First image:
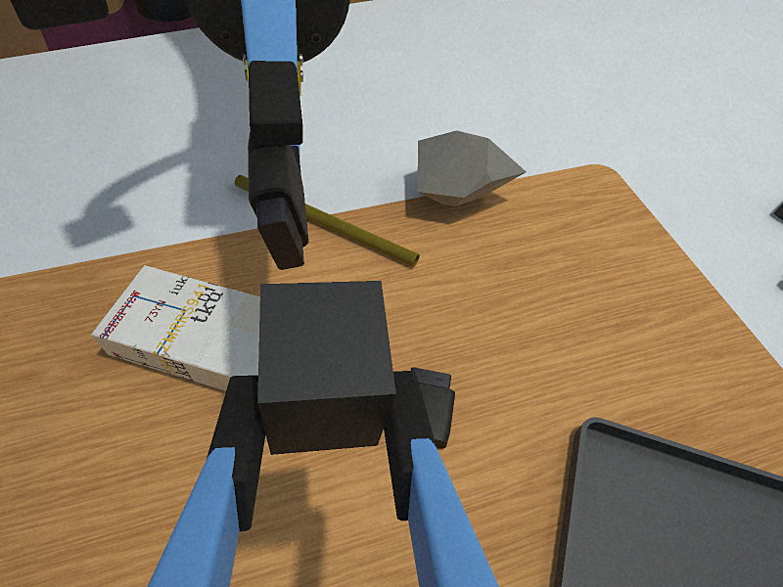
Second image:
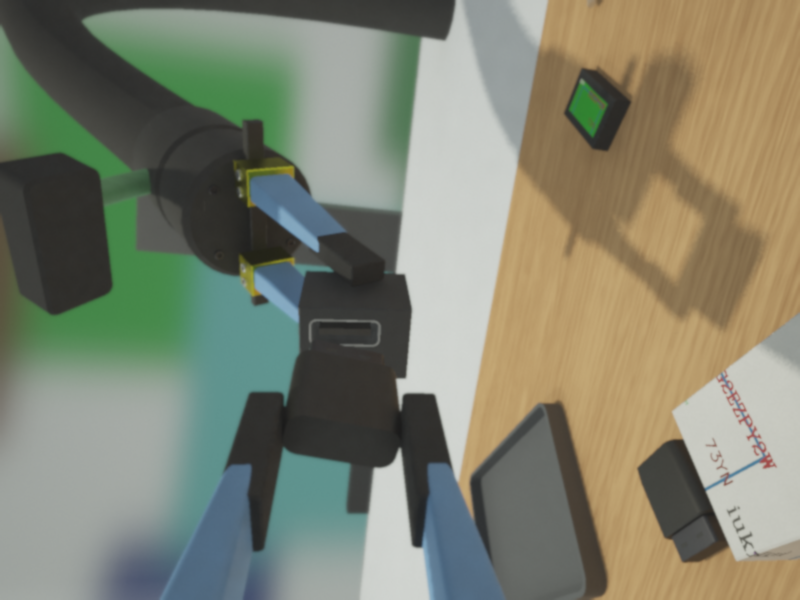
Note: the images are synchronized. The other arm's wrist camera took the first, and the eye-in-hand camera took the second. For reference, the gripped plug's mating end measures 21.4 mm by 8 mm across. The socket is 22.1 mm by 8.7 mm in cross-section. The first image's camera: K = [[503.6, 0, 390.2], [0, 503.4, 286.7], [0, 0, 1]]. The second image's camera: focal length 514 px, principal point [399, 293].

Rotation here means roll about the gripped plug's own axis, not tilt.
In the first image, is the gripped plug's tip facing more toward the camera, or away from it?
toward
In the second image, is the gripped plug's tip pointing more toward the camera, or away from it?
away
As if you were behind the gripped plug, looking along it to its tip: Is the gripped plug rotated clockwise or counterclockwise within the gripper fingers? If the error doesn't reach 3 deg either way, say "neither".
clockwise
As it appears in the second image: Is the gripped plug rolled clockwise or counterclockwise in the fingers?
clockwise
